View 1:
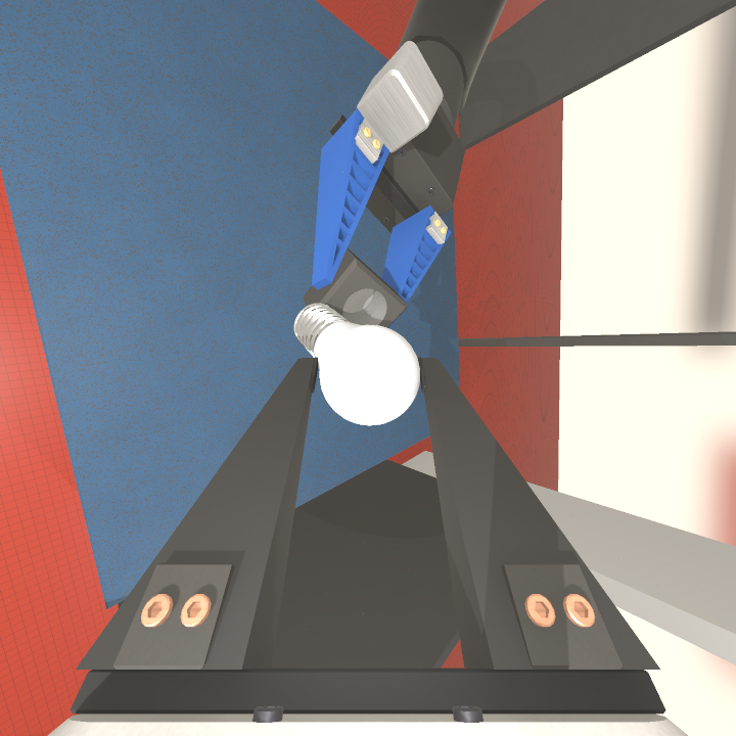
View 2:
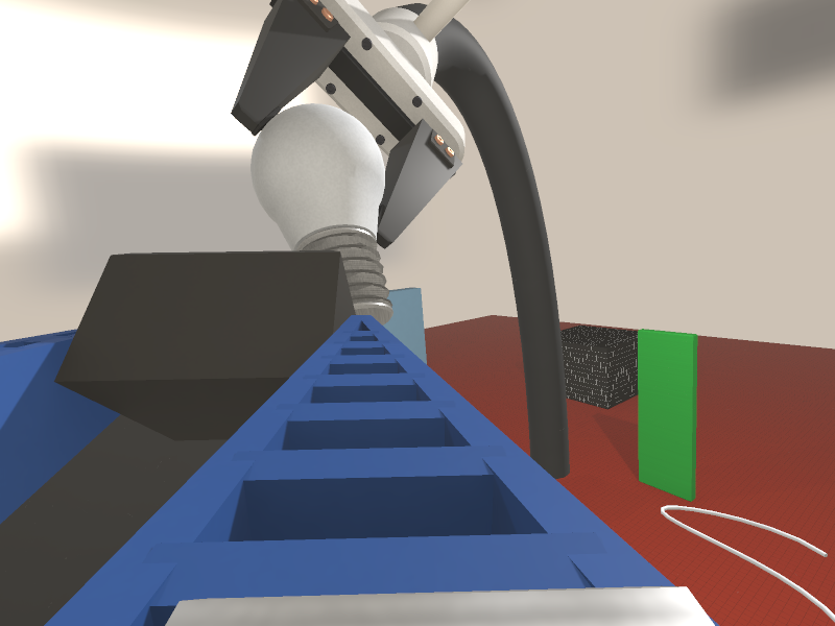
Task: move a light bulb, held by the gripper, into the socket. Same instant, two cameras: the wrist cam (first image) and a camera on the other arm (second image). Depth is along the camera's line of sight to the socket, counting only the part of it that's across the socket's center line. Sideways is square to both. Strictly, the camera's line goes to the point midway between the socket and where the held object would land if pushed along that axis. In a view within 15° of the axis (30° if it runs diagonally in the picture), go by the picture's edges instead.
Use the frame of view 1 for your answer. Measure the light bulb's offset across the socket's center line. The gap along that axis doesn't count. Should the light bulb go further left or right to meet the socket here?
right
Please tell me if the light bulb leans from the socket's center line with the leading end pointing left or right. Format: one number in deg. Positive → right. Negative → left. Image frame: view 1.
-16
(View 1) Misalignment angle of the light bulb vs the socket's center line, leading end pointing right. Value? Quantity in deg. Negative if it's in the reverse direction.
-16
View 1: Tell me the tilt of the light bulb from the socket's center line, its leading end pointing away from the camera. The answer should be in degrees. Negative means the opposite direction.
-7
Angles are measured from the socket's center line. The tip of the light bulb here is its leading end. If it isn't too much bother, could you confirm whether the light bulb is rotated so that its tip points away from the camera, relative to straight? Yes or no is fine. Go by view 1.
No
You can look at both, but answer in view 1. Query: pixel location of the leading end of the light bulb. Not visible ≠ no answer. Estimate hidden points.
[314, 323]
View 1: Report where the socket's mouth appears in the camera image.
[365, 310]
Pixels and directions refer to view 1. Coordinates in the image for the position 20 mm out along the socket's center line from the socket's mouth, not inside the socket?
[375, 327]
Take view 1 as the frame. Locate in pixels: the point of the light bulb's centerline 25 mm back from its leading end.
[336, 344]
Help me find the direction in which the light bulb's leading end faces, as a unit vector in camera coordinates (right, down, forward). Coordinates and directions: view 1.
[-0.57, -0.51, 0.64]
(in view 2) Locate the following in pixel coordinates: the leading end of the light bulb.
[352, 324]
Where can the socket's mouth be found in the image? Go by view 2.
[254, 294]
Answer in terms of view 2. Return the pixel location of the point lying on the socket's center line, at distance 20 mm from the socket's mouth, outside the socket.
[267, 232]
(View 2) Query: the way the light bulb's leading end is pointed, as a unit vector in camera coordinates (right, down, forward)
[0.25, 0.92, -0.31]
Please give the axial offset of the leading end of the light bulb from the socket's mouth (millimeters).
3.7
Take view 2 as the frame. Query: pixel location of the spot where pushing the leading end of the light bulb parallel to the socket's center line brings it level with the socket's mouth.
[352, 335]
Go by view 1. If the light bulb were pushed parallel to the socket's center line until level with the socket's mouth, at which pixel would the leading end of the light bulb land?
[313, 320]
